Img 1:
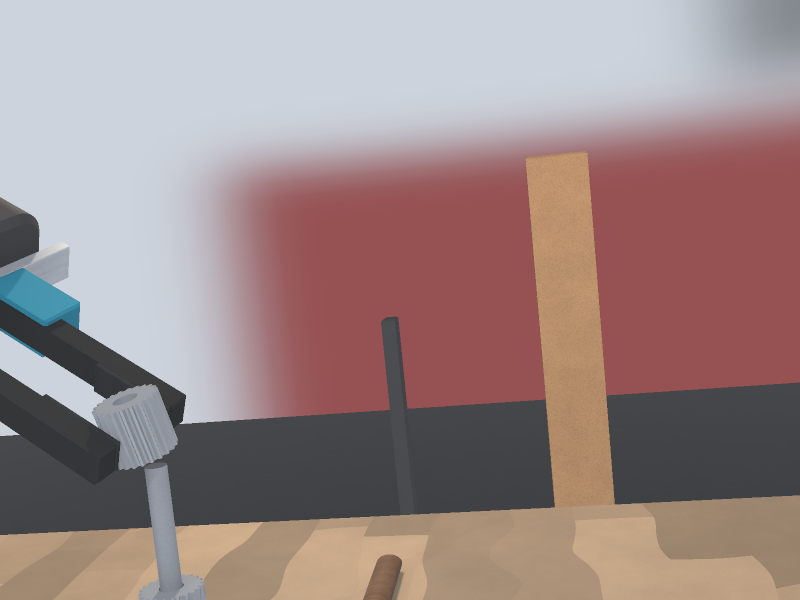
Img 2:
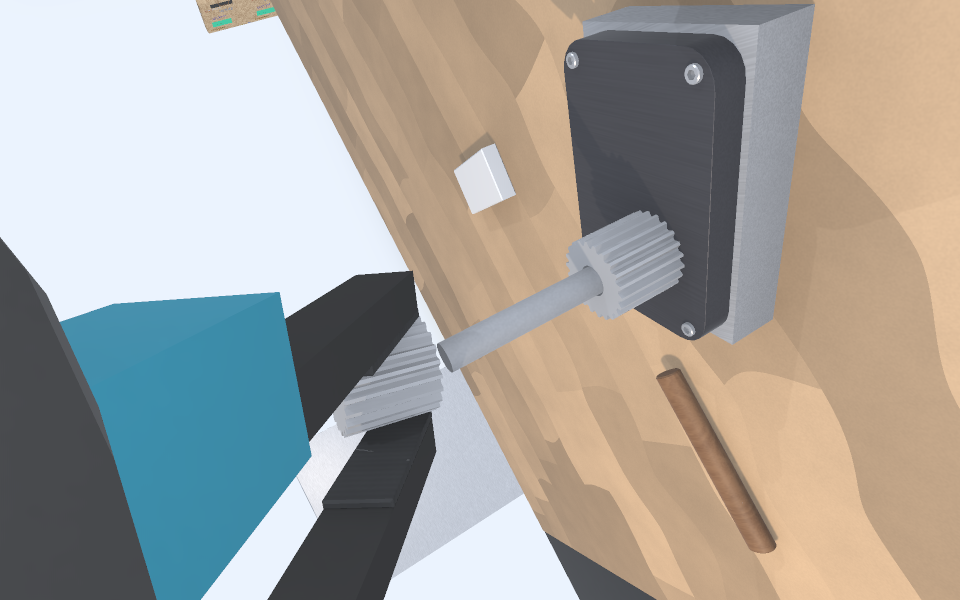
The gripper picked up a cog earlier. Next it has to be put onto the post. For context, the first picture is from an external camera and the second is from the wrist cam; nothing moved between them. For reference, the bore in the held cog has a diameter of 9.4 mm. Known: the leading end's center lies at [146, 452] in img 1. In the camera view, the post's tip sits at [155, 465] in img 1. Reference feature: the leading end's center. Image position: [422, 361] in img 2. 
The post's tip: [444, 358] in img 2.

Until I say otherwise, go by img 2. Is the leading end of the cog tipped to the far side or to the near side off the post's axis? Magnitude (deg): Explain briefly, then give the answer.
If it were straight, the cog would be seen about 81° from end-on
It's seen about 72° from end-on
Its back end leans 81 - 72 = 9° to the near side, so its leading end points to the far side
Answer: Far side, 9 deg
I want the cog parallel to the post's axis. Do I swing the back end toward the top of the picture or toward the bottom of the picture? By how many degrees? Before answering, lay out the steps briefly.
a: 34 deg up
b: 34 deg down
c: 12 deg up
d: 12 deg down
Leading end at [422, 361]
10 mm back along its center line: [384, 371]
If it were straight, that would be at [386, 380]
The difference has a component of 8.7 px toward the top of the picture
At about 4.16 px/mm, that's 8.7 / 4.16 = 2.1 mm
Its back end leans asin(2.1 / 10) = 12° that way, so its leading end points toward the bottom of the picture
Answer: d
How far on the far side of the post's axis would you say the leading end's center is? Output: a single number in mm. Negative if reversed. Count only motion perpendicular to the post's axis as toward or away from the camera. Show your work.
Img 2: leading end at [422, 361], post at [444, 358]
Img 1: leading end at [146, 452], post at [155, 465]
Let g be the gap along the axis, d the offset away from img 2's camera, and s the offset downward in img 2
s ≈ -1.8 mm
In img 2 it looks 5.1 mm out along the axis: 0.98 g + 0.2 d = 5.1
In img 1 it looks -2.7 mm across the axis (right is positive): 0.91 d + 0.42 s = -2.7
Solving: g = 5.6 mm, d = -2.1 mm
Answer: -2.1
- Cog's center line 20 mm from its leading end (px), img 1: [127, 405]
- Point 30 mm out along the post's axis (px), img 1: [145, 387]
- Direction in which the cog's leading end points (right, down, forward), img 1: [0.28, 0.92, 0.28]
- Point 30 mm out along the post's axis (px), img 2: [333, 415]
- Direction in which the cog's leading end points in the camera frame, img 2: [0.88, -0.20, 0.44]
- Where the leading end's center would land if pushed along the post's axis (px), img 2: [442, 350]
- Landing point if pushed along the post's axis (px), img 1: [148, 467]
